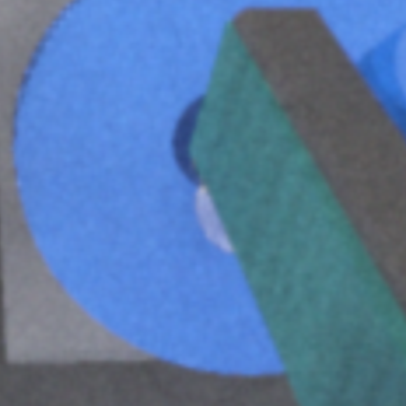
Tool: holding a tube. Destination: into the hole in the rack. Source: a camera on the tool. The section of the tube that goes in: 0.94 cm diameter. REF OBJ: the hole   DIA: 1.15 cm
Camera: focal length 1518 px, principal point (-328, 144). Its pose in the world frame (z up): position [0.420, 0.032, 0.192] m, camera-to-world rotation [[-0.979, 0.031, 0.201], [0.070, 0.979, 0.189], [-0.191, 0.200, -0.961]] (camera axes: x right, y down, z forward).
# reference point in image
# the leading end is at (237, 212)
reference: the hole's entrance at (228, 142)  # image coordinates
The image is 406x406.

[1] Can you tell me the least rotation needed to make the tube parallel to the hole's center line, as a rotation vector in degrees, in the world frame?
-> [-20, 14, 2]
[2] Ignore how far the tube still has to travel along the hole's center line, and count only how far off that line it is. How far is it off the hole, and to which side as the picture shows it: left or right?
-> 0.8 mm to the right
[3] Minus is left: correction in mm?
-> -0.8 mm
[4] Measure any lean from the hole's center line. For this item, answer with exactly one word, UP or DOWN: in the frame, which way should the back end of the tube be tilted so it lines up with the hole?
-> DOWN
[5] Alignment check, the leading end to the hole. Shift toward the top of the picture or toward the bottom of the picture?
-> Up
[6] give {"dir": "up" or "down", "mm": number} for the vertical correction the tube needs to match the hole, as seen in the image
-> {"dir": "up", "mm": 7.2}
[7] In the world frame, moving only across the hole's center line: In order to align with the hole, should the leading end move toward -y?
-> Yes
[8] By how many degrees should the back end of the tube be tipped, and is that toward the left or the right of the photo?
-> 13°, toward the left.
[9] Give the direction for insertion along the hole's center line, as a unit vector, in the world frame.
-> [0.00, 0.13, -0.99]
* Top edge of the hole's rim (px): (230, 88)
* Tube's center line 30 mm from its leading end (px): (373, 129)
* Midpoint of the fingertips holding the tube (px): (351, 85)
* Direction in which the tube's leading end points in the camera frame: [-0.03, 0.28, 0.96]
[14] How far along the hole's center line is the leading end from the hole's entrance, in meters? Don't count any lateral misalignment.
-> Hard to tell when looking along the axis: roughly 0.0000 to 0.0120 m. A look from the side would help.
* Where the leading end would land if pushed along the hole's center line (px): (234, 210)
